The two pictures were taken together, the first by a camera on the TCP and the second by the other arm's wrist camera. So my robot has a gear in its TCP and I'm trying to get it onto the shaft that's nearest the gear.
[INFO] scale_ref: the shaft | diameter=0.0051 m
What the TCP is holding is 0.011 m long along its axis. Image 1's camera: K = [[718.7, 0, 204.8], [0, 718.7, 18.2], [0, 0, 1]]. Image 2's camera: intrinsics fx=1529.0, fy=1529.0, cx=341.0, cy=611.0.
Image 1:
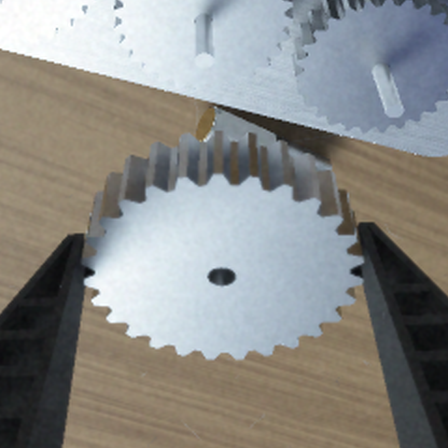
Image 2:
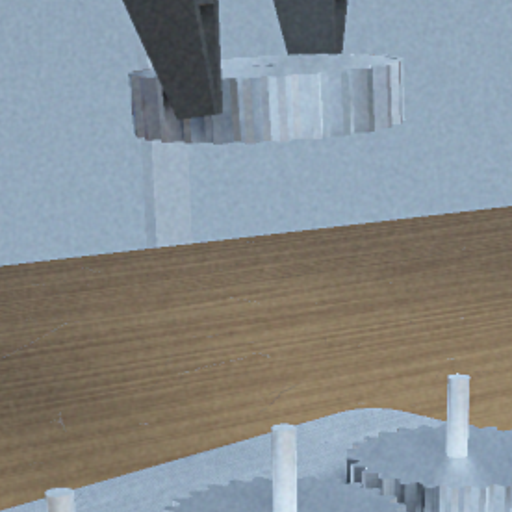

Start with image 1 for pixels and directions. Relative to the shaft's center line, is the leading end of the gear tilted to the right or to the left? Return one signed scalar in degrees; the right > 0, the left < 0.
2
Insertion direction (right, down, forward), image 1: [-0.01, -0.56, 0.83]
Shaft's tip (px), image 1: (204, 60)
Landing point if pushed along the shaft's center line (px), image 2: (275, 422)
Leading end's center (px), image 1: (222, 230)
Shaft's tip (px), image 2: (283, 427)
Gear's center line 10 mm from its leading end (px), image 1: (221, 272)
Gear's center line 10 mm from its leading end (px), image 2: (266, 70)
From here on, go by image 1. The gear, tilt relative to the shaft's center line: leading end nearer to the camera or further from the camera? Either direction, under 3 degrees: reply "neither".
neither
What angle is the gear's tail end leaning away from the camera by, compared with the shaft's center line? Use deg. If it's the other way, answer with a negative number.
-2
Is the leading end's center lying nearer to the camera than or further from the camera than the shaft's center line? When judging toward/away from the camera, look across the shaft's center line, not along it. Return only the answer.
Nearer
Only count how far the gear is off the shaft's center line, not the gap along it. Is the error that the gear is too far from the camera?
No
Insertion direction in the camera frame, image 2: [0.00, 0.92, 0.39]
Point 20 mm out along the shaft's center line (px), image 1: (205, 111)
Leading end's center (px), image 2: (269, 125)
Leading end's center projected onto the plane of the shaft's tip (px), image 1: (214, 51)
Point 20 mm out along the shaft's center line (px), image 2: (281, 330)
